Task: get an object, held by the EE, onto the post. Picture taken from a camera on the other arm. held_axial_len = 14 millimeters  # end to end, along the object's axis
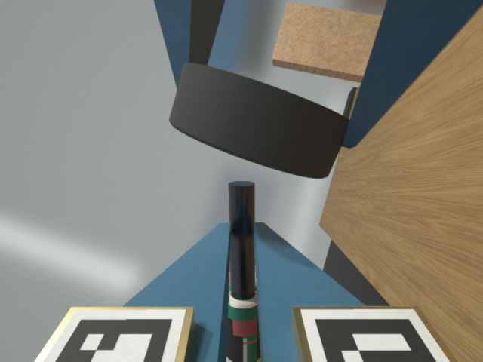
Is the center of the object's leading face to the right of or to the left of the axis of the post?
right
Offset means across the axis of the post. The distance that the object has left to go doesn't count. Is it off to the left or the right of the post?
right
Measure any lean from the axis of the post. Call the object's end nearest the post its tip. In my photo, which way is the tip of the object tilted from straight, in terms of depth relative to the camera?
Away from the camera
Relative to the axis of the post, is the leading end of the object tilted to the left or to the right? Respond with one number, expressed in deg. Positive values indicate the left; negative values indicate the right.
+20
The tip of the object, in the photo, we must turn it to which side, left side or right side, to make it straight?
right
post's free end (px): (241, 183)
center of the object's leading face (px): (248, 147)
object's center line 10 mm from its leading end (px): (261, 112)
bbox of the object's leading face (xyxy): [168, 120, 326, 180]
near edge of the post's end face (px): (241, 186)
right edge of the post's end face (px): (254, 183)
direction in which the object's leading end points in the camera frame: [-0.33, 0.92, 0.23]
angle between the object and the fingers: 8 degrees
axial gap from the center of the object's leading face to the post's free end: 9.9 mm
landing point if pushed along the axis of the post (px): (248, 183)
